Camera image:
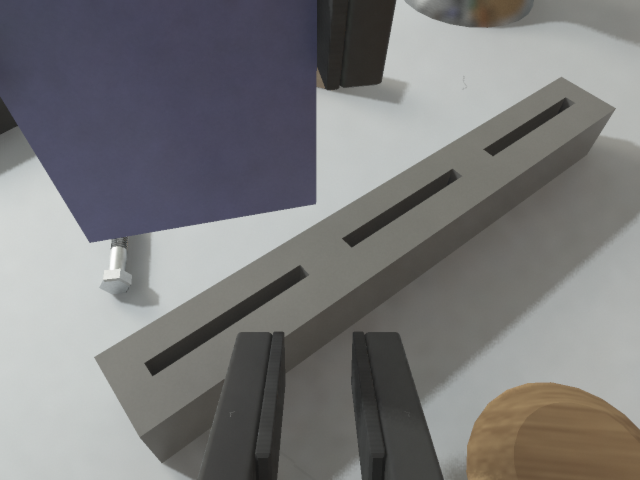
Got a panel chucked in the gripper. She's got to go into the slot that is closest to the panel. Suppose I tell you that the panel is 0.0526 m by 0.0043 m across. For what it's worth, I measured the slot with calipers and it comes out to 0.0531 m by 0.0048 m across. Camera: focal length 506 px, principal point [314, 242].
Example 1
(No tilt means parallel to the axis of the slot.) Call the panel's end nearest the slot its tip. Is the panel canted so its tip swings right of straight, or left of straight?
Right

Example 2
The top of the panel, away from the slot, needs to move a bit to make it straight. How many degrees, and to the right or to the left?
2° to the right

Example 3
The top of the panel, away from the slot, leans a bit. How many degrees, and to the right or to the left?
2° to the left

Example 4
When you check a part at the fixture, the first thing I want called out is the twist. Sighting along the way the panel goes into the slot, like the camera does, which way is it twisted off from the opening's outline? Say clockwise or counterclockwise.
clockwise

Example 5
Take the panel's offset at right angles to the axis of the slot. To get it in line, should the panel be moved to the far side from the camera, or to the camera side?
To the camera side, 6.6 mm.

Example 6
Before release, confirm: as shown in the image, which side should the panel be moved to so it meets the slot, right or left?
Right

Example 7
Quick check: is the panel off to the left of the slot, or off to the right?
It's off to the left.
